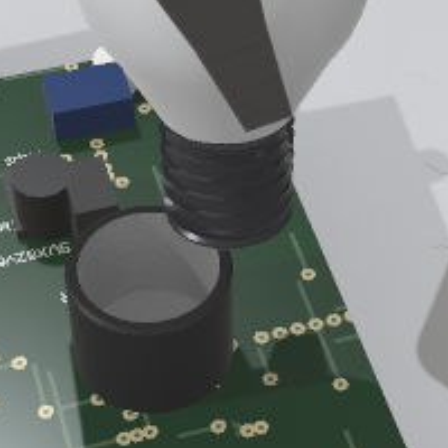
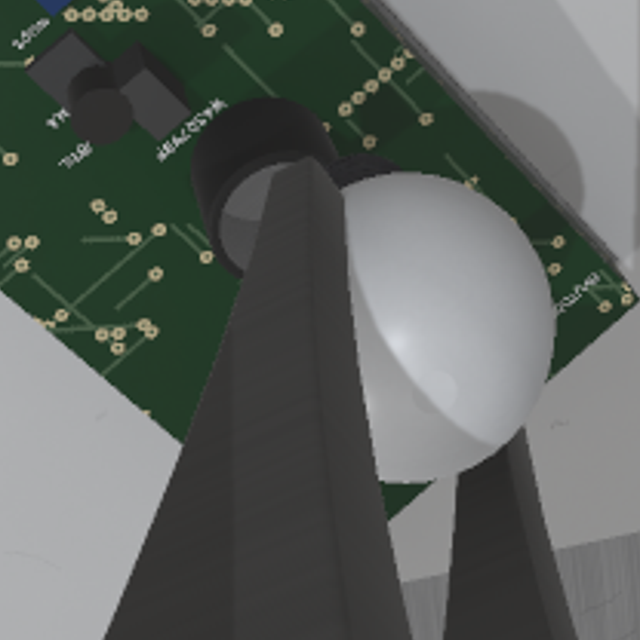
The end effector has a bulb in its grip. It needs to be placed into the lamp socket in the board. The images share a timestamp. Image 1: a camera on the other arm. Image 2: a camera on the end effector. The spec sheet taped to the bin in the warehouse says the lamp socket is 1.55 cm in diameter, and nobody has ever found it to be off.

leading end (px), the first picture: (228, 211)
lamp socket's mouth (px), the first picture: (148, 265)
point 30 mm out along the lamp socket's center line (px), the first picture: (135, 65)
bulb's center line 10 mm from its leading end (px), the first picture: (227, 135)
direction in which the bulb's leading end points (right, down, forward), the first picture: [-0.01, 0.78, 0.63]
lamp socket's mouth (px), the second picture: (284, 221)
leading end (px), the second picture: (359, 208)
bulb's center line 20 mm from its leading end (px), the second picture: (387, 277)
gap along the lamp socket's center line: 7.3 mm
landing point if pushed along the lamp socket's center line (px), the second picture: (345, 178)
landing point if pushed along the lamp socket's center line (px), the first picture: (229, 255)
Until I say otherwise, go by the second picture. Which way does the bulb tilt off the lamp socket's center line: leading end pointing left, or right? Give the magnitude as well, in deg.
1 degree right
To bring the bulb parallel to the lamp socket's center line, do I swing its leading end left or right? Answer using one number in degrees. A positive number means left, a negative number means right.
1
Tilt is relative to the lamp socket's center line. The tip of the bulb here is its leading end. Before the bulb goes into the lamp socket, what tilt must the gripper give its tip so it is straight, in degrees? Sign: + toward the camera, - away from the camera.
+10°
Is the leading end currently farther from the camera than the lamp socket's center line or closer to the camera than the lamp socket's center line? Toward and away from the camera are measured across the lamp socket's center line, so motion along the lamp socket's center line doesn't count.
closer
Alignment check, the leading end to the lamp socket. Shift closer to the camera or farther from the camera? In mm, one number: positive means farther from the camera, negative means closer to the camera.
2.0
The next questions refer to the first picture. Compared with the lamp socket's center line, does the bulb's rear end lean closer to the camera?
no
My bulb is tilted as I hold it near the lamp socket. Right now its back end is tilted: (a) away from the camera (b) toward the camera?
a
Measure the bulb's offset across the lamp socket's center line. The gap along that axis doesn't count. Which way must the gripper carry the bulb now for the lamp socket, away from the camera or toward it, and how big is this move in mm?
Toward the camera, 1.1 mm.
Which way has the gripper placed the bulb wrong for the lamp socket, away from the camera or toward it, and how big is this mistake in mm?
Away from the camera, 1.1 mm.
